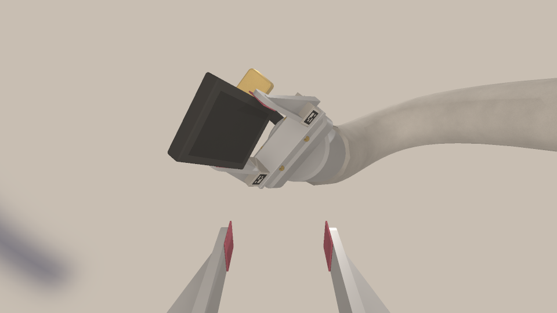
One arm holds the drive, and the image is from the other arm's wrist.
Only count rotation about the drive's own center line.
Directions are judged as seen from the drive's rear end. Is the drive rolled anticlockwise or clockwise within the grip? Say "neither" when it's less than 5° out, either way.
Clockwise
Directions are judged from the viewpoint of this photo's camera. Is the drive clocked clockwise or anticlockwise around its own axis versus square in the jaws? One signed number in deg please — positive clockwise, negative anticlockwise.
-12
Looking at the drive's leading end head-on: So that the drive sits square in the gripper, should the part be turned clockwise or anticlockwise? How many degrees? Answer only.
12° clockwise
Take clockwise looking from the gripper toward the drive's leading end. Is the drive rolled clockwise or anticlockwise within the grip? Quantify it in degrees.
12° clockwise
